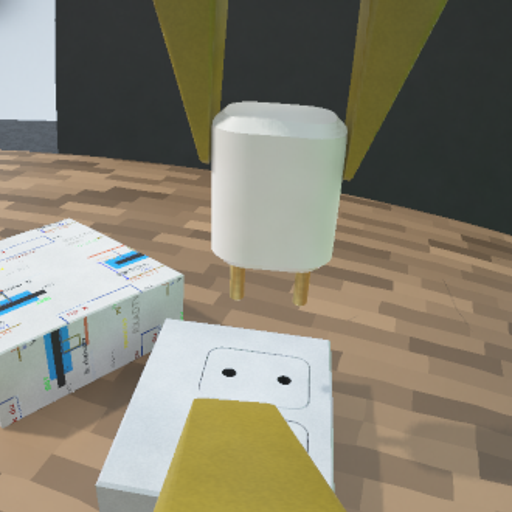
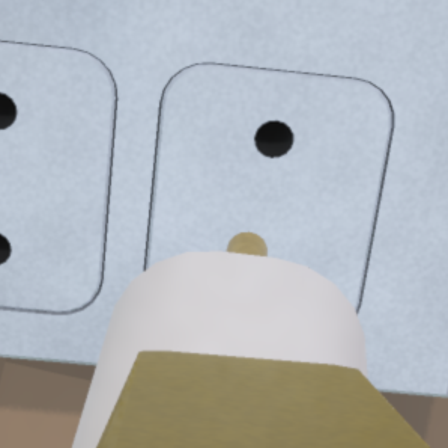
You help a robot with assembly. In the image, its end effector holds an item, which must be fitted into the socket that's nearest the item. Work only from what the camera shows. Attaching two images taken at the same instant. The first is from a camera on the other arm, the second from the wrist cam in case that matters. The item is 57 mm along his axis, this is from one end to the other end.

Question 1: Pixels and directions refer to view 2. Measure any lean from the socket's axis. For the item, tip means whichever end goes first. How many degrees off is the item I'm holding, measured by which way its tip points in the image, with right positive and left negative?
4°
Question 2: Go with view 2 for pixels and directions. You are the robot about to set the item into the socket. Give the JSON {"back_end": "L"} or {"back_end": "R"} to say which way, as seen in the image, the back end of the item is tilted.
{"back_end": "L"}
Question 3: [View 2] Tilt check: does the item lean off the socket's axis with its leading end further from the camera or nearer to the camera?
further
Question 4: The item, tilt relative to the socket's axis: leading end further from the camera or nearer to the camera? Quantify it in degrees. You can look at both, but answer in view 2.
further, 3 degrees
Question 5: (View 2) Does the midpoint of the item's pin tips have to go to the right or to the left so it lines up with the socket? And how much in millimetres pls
right, 4.3 mm
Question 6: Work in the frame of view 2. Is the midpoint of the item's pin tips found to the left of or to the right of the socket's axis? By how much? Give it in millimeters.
left, 4.3 mm
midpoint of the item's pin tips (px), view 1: (268, 300)
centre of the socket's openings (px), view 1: (256, 376)
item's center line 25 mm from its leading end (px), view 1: (273, 225)
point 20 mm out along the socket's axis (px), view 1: (263, 327)
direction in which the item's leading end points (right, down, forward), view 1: [-0.01, 0.75, 0.66]
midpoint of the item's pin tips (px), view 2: (237, 328)
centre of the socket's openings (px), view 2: (264, 208)
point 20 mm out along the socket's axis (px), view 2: (271, 277)
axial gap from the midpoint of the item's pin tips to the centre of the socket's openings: 32.5 mm
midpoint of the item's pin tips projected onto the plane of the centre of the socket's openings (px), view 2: (231, 209)
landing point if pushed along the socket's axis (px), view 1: (257, 384)
